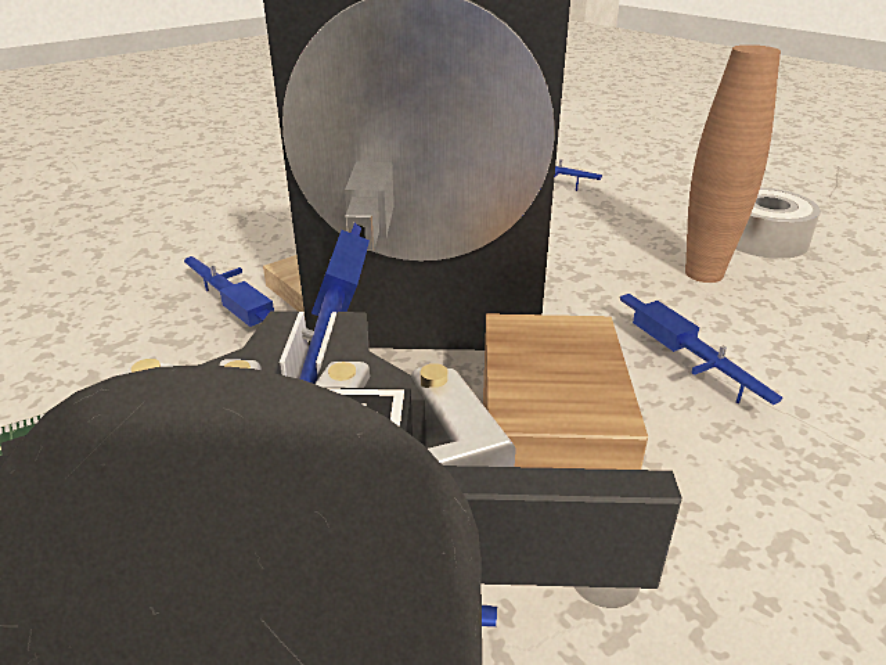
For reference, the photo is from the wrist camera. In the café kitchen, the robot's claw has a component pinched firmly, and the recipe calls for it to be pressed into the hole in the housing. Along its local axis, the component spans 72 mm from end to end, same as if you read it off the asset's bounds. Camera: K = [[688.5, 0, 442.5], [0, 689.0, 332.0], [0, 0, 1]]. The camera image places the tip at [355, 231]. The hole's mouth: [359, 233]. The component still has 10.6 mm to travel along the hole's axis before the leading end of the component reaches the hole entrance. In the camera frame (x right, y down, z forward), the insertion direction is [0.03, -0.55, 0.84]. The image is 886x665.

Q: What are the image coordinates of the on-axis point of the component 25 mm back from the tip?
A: [340, 279]

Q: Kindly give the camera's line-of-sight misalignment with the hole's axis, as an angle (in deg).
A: 26.5

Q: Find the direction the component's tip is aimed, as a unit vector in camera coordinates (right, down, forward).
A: [0.03, -0.55, 0.83]

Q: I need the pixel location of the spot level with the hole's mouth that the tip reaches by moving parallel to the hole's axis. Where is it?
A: [361, 214]

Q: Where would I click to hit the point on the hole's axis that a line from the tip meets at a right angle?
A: [354, 251]

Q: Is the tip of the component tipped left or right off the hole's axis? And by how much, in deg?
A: 0.1° left

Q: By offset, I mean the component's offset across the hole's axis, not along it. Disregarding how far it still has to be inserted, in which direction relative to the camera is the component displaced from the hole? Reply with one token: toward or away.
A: toward

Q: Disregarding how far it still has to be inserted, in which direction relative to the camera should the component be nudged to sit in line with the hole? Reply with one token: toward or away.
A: away

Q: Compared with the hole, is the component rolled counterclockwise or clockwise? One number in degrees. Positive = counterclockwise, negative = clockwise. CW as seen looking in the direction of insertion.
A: -22.6

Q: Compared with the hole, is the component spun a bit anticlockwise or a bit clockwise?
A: clockwise

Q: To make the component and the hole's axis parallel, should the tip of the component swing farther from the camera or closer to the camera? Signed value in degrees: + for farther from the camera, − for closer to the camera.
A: 0.1
